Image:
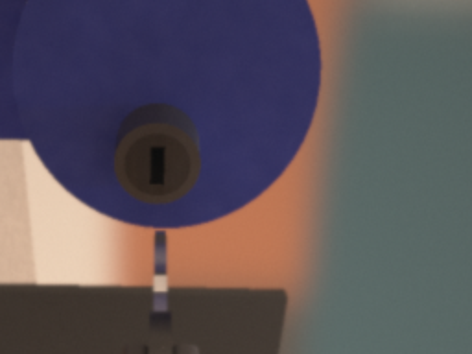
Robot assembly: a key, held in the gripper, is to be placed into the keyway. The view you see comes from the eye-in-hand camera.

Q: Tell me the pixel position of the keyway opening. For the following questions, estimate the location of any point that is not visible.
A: (157, 165)
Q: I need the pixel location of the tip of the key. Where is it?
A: (160, 235)
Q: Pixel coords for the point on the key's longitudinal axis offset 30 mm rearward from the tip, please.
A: (160, 336)
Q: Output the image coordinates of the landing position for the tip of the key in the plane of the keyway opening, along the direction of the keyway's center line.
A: (160, 208)
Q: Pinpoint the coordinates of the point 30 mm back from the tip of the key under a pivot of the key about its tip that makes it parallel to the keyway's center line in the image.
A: (160, 335)
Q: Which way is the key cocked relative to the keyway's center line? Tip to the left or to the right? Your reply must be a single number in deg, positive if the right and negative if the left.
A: 0.0
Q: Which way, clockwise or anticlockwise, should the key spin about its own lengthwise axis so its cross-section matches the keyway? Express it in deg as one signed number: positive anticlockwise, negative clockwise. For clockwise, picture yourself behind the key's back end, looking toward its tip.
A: -1.6
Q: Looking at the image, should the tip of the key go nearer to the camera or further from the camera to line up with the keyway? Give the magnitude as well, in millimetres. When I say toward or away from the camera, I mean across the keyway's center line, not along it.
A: nearer, 10 mm
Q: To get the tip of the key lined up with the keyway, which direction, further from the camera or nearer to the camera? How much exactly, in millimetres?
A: nearer, 10 mm
